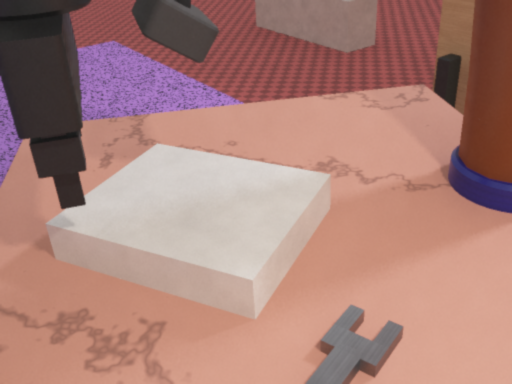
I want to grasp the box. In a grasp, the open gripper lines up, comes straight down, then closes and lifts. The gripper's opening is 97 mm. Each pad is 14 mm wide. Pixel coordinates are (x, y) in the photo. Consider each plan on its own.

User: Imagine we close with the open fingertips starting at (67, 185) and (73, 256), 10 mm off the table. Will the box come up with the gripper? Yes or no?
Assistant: No

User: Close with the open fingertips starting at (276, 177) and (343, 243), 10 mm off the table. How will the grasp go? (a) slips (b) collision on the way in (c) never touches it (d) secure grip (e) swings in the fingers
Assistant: a
